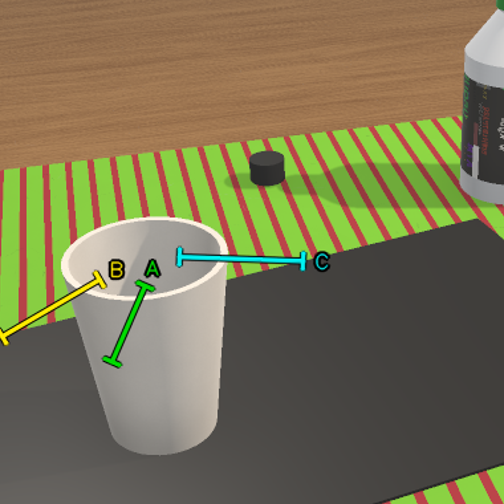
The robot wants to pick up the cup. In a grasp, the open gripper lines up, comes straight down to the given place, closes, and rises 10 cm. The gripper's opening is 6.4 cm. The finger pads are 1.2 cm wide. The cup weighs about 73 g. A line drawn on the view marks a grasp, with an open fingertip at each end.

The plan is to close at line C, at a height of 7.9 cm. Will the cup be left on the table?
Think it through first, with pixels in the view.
Open fingertips: (179, 256) and (303, 261)
Way in: a finger hits the cup at (176, 218).
Answer: Yes.
